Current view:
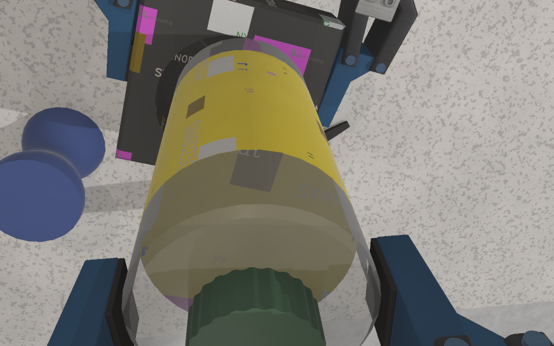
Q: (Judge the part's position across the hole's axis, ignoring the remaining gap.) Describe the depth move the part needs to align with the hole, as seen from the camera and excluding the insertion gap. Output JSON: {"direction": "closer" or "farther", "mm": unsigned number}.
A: {"direction": "farther", "mm": 2.1}
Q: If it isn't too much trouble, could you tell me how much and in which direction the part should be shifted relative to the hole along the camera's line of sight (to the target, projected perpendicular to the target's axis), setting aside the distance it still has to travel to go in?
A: 2.1 mm away from the camera
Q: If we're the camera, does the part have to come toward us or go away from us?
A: away from us
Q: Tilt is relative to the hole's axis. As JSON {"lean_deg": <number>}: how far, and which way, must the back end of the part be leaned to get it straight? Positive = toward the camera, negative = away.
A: {"lean_deg": 2}
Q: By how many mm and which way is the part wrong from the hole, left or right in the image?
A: 6.7 mm right
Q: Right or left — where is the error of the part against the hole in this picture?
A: Right
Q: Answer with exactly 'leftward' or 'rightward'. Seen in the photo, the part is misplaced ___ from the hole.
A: rightward
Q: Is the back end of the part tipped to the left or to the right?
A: left
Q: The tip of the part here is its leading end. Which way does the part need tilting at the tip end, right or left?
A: Left
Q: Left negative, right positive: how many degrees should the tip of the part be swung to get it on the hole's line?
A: -2°
